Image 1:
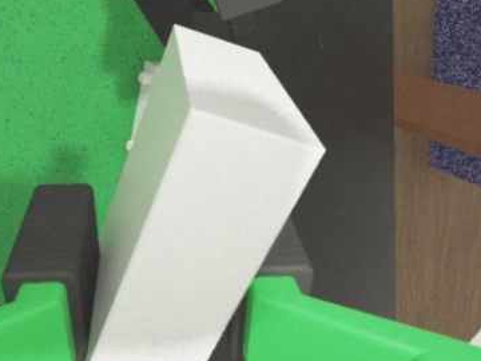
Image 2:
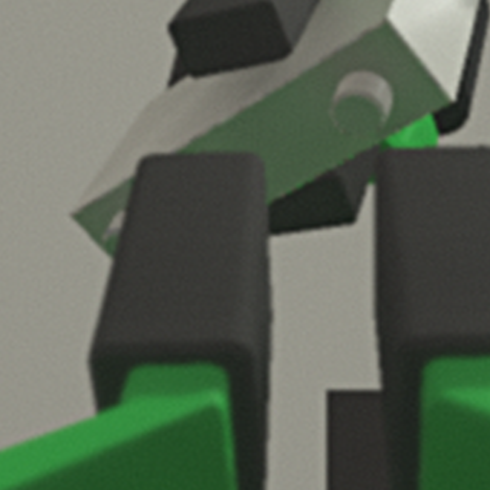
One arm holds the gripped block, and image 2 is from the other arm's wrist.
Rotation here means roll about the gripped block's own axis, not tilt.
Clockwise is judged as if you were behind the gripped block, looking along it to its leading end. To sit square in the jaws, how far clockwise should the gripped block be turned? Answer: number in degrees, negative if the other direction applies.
-20
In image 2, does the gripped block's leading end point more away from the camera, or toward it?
toward
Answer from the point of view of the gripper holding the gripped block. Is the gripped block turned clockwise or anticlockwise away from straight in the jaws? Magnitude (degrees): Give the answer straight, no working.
20° clockwise
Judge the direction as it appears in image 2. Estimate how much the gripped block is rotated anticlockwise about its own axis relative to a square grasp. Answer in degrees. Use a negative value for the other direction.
+20
